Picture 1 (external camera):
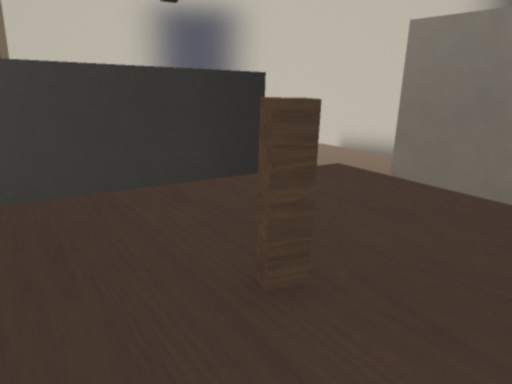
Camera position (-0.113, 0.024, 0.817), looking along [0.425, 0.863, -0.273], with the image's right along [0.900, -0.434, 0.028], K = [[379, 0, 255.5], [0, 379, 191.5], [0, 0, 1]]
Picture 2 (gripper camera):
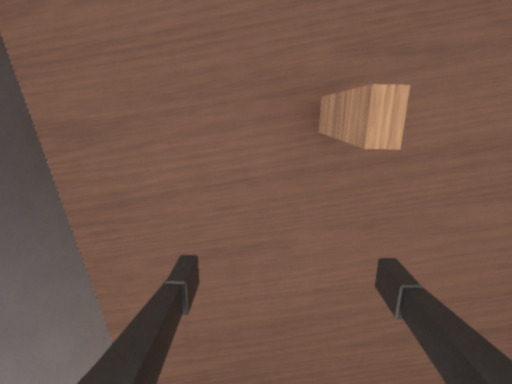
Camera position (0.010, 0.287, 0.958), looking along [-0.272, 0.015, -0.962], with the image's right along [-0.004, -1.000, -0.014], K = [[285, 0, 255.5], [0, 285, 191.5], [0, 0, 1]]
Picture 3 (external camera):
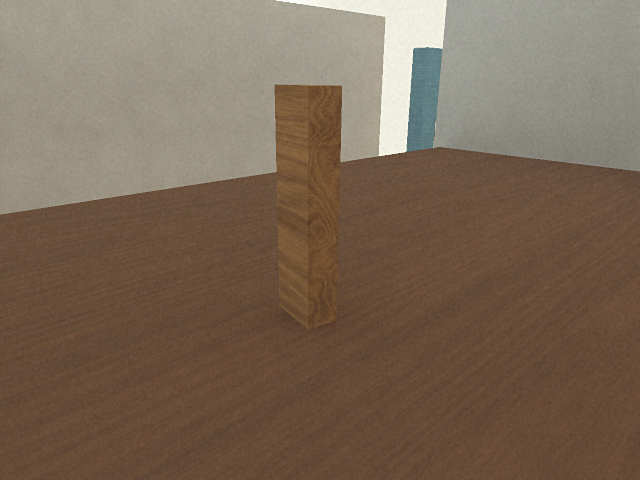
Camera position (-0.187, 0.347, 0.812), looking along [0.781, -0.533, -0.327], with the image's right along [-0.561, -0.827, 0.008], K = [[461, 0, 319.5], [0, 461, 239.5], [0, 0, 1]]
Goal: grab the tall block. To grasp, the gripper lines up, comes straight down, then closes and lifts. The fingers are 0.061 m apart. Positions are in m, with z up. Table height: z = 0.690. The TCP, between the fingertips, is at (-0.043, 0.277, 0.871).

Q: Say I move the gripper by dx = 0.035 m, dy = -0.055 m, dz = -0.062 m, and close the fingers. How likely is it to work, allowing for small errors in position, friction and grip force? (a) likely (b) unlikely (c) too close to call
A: c

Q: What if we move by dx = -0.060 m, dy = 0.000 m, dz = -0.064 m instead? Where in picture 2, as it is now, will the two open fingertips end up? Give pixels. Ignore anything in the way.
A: (225, 300) and (324, 302)

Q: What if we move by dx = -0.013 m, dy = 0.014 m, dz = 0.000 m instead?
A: (162, 301) and (332, 304)

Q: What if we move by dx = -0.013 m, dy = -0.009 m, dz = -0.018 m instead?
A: (230, 273) and (376, 275)

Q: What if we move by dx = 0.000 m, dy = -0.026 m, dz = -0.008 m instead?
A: (273, 258) and (439, 261)
